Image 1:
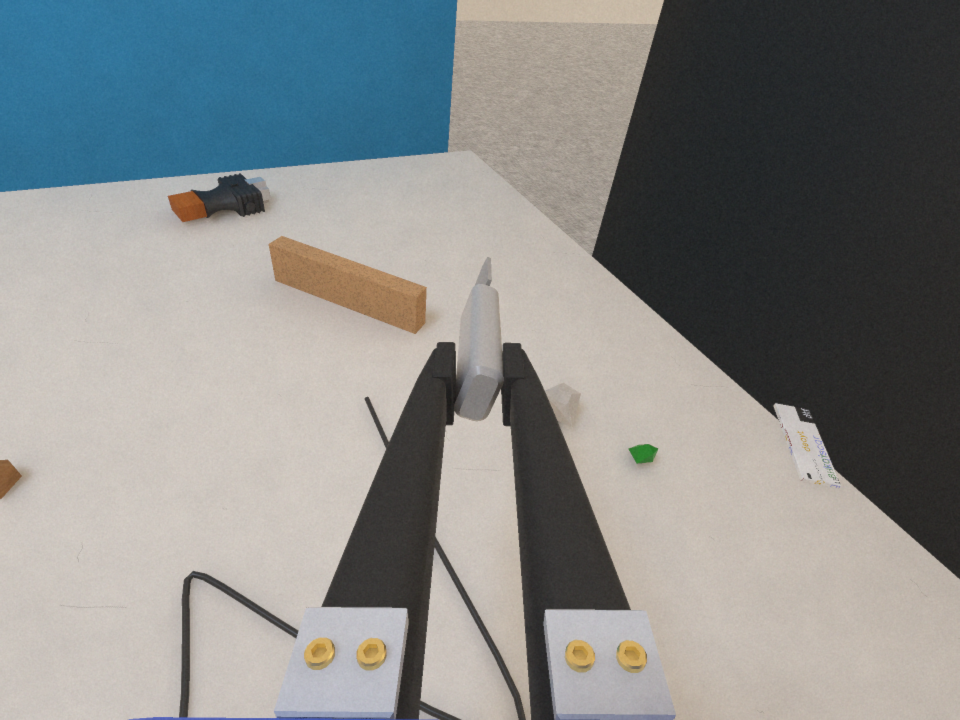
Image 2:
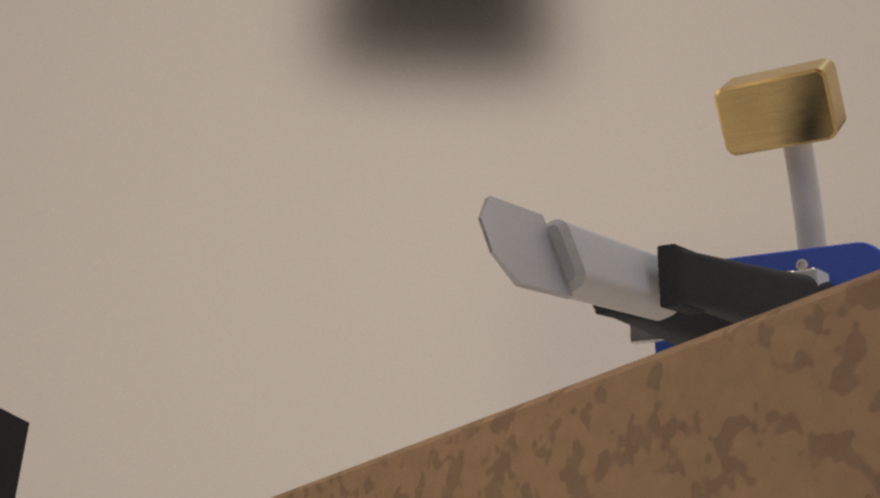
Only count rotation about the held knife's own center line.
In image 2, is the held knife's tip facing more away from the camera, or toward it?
Toward
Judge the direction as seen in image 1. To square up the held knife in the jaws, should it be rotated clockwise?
No
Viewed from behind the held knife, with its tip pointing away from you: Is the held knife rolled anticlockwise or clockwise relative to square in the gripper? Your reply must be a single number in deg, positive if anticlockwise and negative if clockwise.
-20
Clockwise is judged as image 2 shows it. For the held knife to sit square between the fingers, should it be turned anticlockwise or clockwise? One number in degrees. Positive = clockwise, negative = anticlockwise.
20
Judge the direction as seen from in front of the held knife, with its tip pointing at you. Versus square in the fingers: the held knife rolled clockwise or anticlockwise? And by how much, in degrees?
Anticlockwise, 20 degrees
